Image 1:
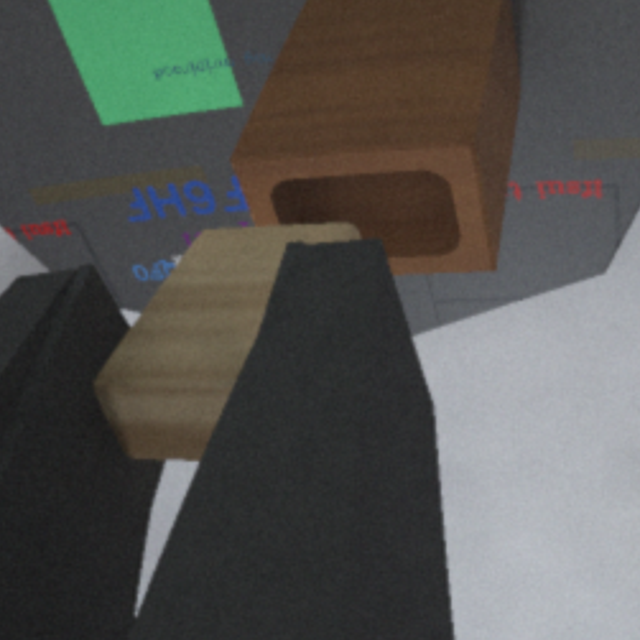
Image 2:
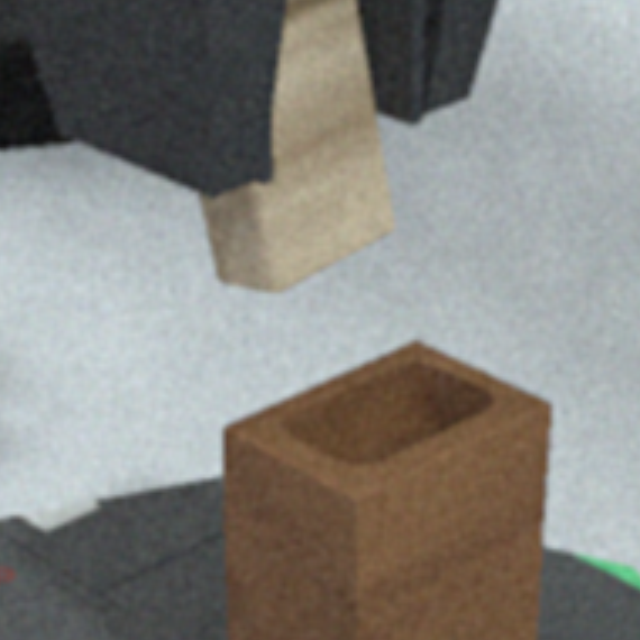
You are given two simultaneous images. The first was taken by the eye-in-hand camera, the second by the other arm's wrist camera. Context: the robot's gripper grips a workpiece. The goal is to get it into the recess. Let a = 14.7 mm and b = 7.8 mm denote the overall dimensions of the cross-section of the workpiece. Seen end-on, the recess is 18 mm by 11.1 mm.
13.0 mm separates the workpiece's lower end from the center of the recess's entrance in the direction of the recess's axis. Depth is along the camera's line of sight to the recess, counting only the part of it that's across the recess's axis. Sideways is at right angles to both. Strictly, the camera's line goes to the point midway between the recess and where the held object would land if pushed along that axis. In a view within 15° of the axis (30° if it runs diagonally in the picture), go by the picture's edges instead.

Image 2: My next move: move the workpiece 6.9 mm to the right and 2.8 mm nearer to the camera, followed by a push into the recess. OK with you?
No. Swing the workpiece's back end 11 degrees to the right and 5 degrees nearer to the camera, pivoting on its leading end. Then make that move, and push it straight in.
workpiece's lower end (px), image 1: (286, 263)
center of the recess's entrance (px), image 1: (365, 218)
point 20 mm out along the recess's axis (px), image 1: (324, 377)
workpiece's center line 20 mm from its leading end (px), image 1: (190, 425)
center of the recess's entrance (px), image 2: (388, 412)
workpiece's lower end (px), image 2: (307, 256)
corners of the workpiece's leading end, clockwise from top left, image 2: (213, 284), (337, 219), (401, 229), (276, 297)
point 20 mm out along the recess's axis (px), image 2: (393, 190)
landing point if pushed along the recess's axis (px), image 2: (308, 396)
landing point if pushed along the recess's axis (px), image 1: (319, 166)
